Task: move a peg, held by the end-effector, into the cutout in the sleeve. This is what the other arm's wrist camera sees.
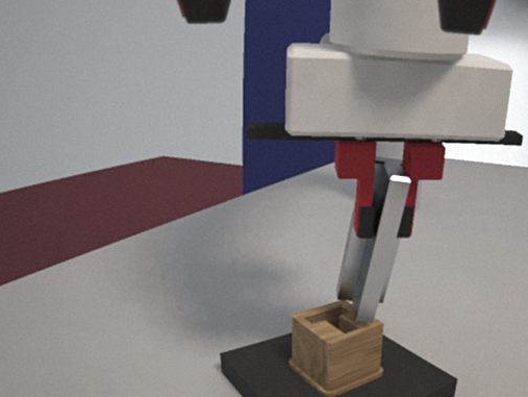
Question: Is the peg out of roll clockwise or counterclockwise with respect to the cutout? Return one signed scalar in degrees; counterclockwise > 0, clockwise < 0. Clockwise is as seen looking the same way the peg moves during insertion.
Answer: -30

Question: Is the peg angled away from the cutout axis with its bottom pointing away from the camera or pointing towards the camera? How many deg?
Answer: Away, 10 degrees

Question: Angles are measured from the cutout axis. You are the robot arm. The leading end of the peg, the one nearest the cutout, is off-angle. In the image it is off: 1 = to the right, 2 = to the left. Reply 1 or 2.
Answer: 2

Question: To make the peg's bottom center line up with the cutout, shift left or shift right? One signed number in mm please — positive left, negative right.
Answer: 13

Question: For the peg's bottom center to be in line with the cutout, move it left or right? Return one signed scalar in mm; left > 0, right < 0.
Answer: 13

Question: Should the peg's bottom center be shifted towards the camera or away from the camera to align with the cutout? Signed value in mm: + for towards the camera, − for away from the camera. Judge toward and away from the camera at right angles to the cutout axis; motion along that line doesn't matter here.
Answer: 4

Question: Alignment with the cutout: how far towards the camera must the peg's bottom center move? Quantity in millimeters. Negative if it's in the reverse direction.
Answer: 4

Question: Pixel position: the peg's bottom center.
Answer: (360, 308)

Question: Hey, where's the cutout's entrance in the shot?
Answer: (337, 320)

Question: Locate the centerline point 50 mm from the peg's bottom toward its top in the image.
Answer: (380, 230)

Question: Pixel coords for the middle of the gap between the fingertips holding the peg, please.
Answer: (382, 232)

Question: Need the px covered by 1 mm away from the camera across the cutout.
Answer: 0.9

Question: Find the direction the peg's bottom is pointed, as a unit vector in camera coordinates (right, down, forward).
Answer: [-0.17, 0.91, 0.39]

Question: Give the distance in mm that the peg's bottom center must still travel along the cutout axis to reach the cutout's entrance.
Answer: 6 mm

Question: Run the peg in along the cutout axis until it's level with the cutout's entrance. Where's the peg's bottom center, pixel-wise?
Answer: (360, 317)

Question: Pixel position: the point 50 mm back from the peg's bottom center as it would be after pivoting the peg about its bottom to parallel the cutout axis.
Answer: (365, 222)
